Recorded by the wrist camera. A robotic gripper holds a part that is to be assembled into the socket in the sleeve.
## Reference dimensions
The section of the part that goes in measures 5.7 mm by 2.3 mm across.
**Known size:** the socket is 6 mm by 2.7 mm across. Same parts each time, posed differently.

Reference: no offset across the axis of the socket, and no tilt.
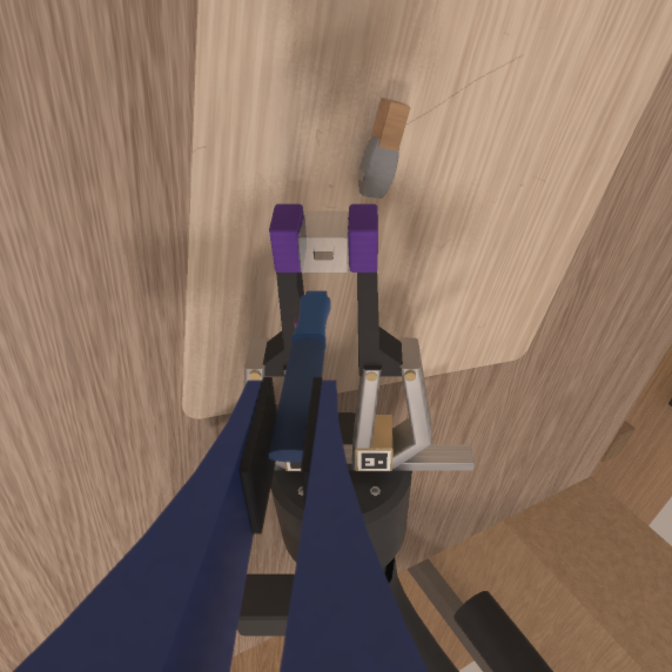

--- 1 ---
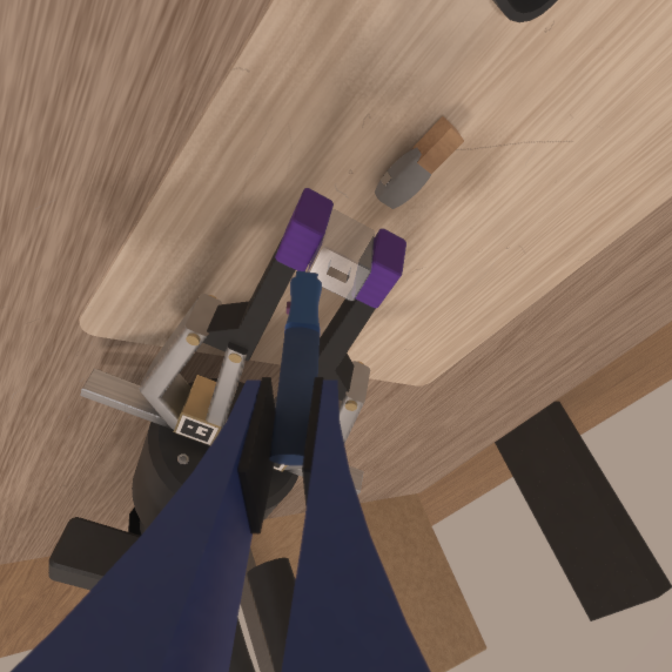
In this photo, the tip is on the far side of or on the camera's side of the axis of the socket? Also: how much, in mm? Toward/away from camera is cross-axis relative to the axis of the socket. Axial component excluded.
1.7 mm to the camera's side
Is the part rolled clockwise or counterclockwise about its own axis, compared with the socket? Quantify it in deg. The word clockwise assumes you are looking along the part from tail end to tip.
19 degrees counterclockwise
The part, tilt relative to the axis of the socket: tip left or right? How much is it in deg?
5 degrees left
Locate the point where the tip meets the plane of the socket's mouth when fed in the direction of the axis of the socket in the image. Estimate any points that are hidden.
(310, 262)

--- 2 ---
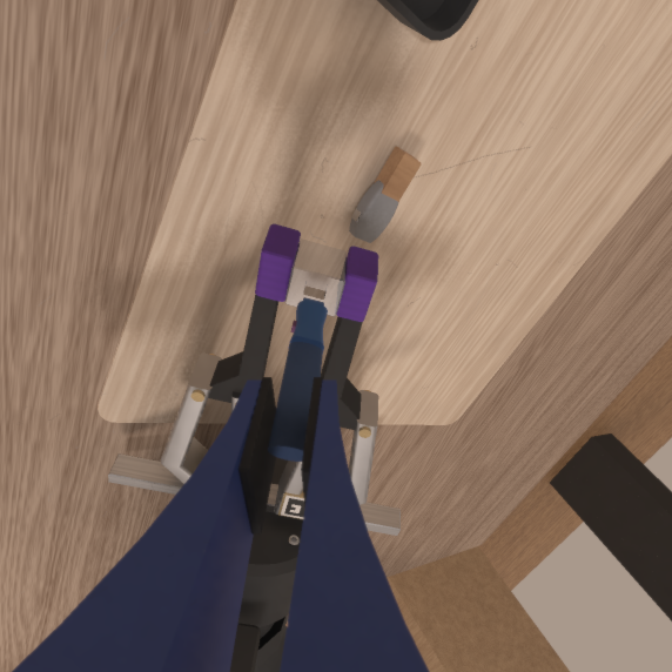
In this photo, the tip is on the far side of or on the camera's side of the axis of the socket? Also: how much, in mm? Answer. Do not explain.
0.0 mm
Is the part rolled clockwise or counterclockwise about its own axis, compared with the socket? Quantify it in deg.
0 degrees
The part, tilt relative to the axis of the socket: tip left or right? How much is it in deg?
0 degrees
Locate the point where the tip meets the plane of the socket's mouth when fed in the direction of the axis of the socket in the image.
(314, 292)

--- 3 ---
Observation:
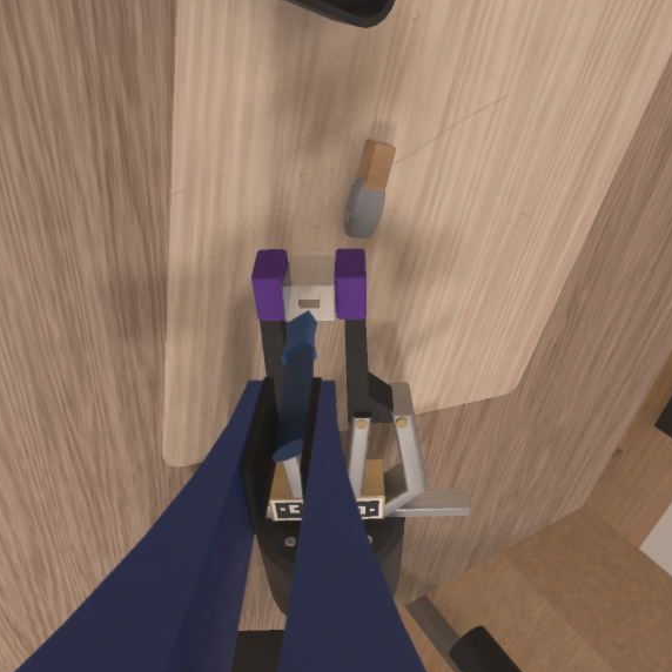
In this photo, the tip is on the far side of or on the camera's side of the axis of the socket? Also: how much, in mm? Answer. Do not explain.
0.4 mm to the camera's side
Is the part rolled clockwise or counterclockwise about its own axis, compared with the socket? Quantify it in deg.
29 degrees counterclockwise
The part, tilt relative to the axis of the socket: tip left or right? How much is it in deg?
2 degrees left
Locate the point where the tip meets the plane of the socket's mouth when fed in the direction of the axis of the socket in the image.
(305, 301)

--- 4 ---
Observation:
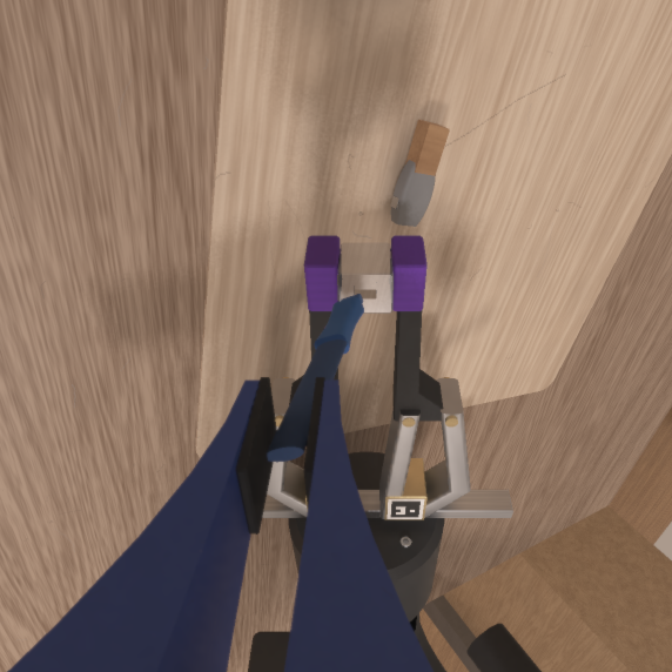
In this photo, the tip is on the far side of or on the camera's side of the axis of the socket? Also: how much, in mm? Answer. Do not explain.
0.4 mm to the far side
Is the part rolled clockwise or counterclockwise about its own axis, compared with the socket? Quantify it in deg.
22 degrees counterclockwise
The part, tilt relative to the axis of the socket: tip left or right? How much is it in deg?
10 degrees right
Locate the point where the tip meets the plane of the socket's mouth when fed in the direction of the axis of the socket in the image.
(352, 295)

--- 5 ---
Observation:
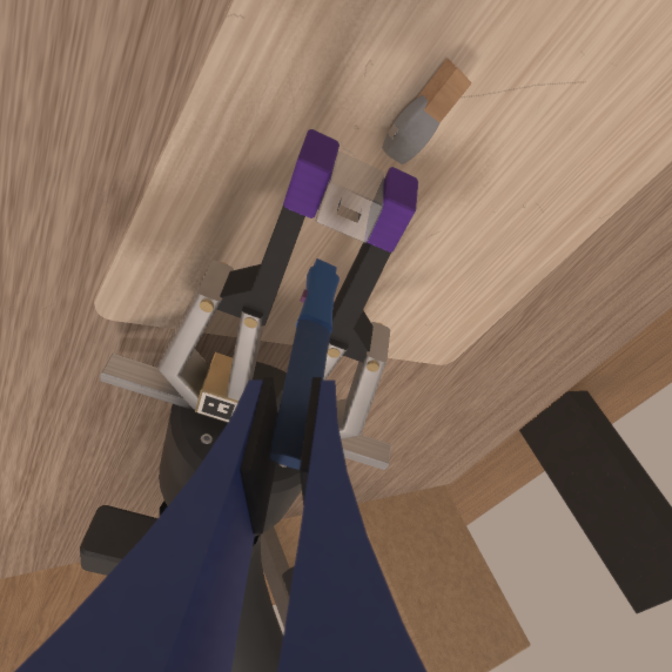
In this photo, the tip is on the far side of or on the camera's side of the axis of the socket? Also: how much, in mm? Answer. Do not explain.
9.3 mm to the far side
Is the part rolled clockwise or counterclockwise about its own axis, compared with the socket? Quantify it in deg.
4 degrees clockwise
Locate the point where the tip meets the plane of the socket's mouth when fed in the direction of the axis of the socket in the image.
(329, 244)

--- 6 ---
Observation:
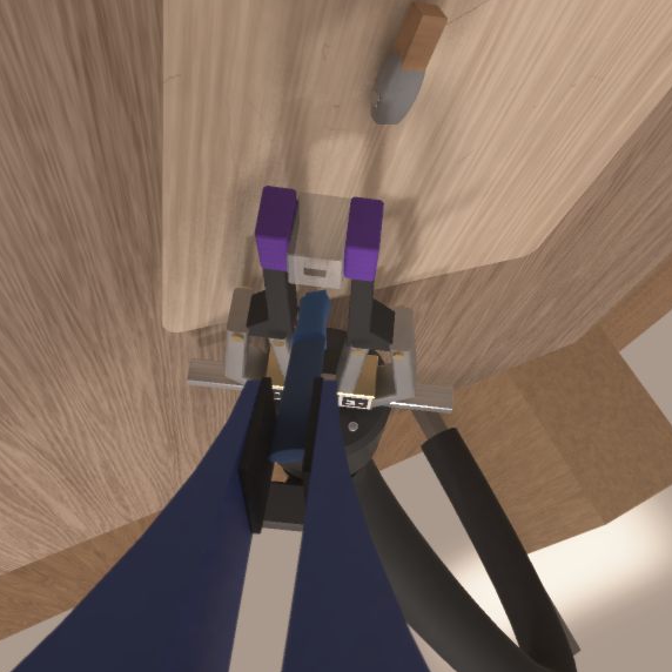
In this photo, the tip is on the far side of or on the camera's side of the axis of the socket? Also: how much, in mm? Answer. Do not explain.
0.3 mm to the far side
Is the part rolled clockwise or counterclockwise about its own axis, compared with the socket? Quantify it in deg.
17 degrees counterclockwise
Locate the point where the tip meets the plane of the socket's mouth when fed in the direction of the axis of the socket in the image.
(320, 274)
